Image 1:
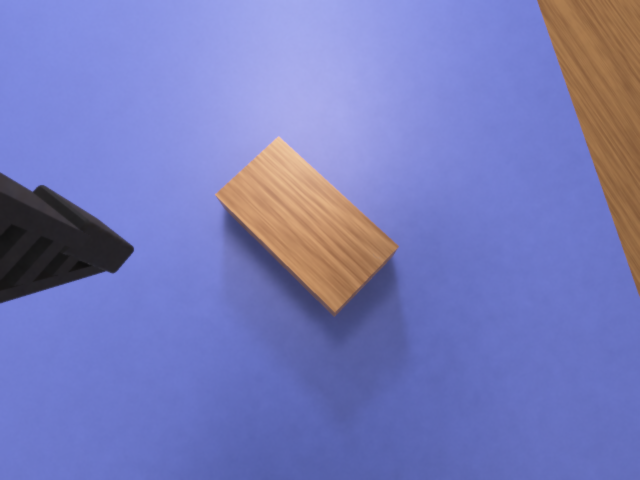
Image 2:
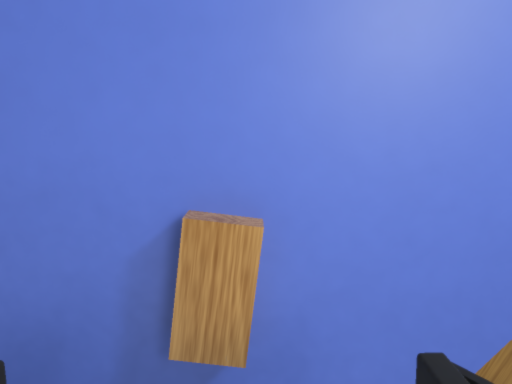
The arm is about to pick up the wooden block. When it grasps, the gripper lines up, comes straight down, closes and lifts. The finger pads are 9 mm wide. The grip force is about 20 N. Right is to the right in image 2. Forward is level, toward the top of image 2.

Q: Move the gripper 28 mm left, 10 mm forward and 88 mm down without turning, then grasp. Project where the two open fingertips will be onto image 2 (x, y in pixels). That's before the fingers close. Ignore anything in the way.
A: [56, 240] and [277, 237]

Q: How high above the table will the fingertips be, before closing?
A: 9 mm

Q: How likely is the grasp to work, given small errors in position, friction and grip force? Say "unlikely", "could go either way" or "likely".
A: likely
